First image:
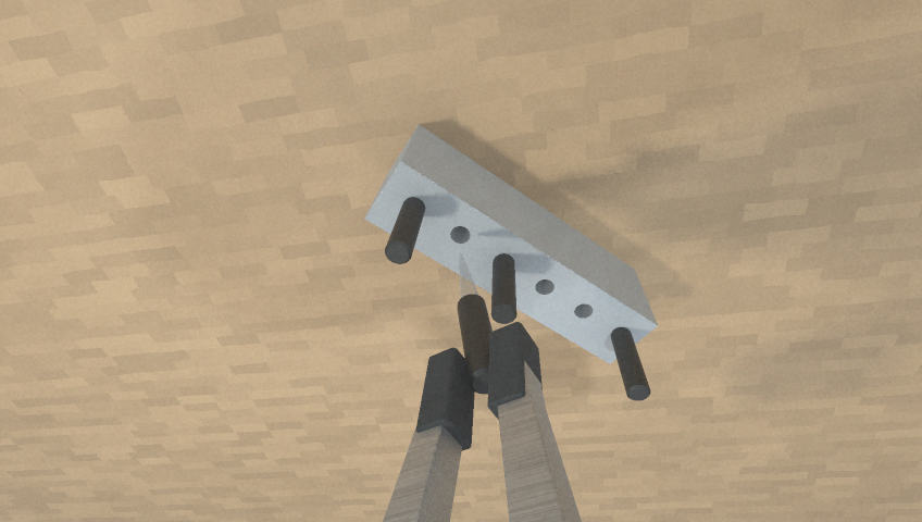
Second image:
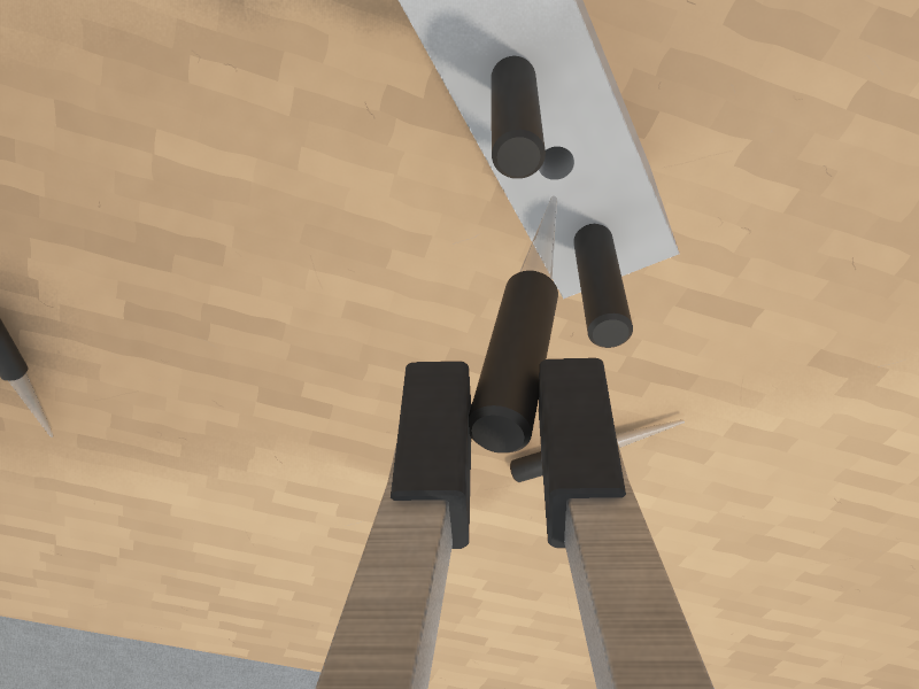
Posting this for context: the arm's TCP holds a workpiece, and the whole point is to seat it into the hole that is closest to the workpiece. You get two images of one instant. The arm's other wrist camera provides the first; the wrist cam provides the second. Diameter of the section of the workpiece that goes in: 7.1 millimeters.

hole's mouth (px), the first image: (460, 234)
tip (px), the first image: (460, 254)
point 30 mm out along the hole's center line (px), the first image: (454, 273)
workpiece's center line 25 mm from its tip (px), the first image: (467, 287)
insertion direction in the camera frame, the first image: [0.07, -0.55, 0.83]
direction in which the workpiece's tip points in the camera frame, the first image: [-0.10, -0.49, 0.87]
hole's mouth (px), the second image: (555, 163)
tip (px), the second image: (554, 198)
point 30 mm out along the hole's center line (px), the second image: (565, 231)
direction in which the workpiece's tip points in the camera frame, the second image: [0.21, -0.62, 0.76]
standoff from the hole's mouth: 16.9 mm
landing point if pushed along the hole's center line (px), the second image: (549, 162)
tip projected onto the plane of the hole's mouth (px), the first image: (463, 233)

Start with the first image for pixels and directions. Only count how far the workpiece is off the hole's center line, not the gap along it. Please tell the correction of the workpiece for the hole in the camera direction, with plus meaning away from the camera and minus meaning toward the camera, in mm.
+0.8 mm

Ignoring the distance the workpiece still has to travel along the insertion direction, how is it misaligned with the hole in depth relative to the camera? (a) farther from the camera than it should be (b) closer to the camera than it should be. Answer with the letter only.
b

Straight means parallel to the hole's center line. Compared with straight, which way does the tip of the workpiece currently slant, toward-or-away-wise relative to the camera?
Away from the camera

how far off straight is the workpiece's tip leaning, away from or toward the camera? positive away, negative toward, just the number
+5°

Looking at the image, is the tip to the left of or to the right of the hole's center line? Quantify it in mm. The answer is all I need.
1.4 mm right

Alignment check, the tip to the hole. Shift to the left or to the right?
left

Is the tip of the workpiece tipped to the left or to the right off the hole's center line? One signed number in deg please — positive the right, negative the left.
-9

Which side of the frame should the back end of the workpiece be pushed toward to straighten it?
Left
